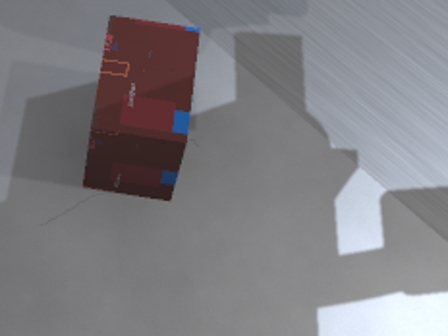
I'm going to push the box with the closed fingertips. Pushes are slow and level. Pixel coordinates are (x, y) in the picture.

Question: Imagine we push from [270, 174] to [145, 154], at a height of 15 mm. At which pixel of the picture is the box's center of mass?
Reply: [140, 109]

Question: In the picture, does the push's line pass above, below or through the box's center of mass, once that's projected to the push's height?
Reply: Below it

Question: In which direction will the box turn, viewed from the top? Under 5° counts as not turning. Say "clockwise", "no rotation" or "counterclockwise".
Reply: clockwise
